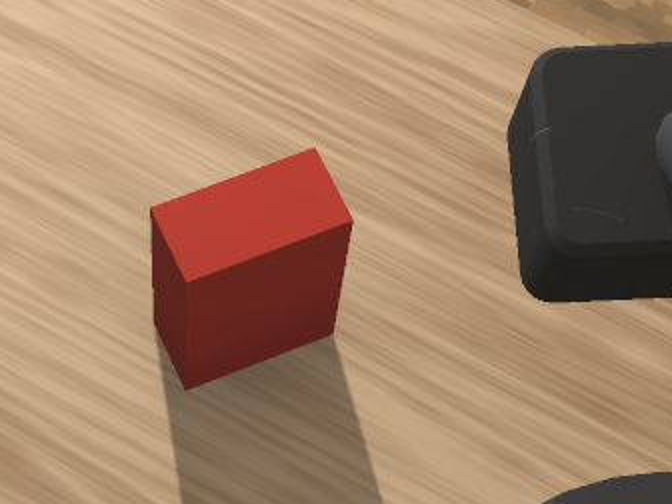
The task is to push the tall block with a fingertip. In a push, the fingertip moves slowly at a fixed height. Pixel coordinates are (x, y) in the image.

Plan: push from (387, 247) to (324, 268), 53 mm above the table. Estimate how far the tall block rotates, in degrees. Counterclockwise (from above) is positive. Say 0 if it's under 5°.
-14
